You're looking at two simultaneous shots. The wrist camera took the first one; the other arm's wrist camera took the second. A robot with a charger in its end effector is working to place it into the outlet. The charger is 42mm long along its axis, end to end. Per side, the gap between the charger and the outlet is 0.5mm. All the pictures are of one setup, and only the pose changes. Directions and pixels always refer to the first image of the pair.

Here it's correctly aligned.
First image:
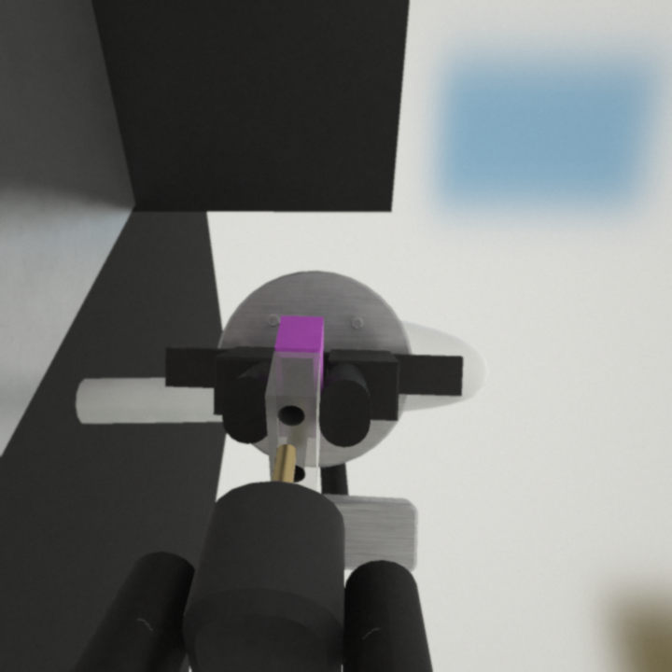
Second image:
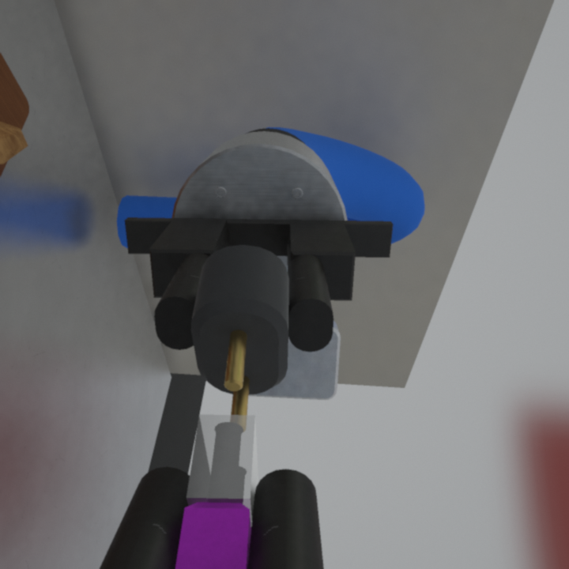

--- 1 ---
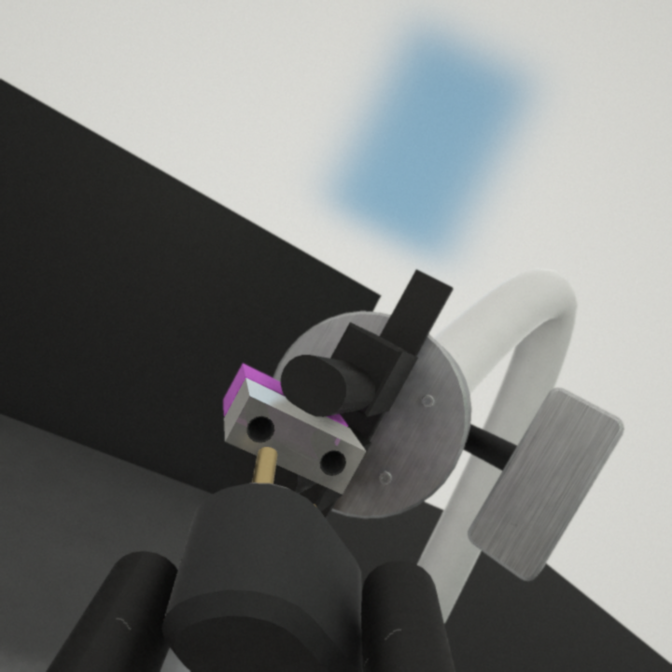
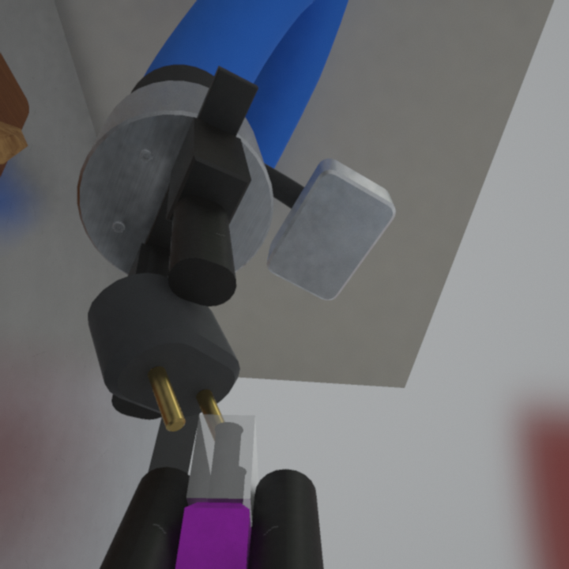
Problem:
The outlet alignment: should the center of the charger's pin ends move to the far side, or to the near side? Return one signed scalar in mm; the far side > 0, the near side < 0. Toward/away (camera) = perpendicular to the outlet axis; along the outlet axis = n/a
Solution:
-5.6
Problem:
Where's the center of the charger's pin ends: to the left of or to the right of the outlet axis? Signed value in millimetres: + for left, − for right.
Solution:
4.4
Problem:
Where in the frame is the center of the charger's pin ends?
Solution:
(288, 480)
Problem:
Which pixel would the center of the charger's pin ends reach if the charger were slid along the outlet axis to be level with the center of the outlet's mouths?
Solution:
(286, 475)

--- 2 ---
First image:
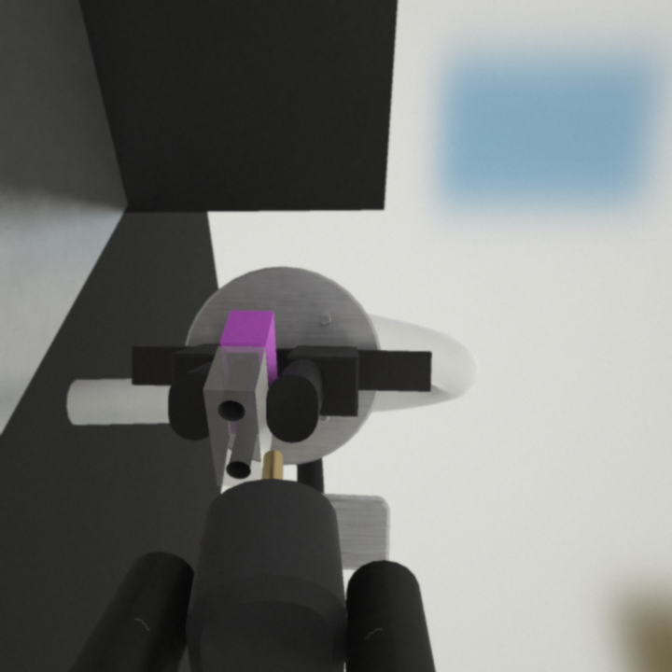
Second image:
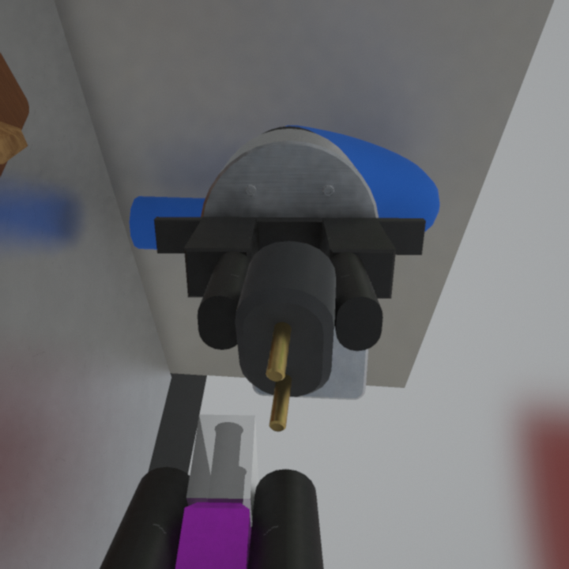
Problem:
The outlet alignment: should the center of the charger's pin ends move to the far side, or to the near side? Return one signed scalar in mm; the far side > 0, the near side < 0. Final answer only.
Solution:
-2.7
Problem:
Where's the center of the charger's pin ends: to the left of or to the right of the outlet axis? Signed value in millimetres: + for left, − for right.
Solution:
-10.9
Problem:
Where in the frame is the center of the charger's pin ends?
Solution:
(273, 489)
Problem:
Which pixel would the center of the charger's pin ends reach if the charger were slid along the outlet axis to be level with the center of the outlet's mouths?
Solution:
(278, 457)
